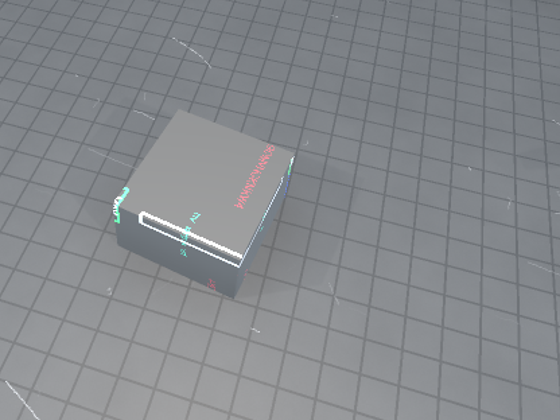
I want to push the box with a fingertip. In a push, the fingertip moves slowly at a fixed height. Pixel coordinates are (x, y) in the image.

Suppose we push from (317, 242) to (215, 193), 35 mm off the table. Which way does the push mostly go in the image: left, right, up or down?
left

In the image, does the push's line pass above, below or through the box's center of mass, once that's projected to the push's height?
Through it

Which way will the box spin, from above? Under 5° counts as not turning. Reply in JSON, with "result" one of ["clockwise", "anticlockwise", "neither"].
{"result": "neither"}
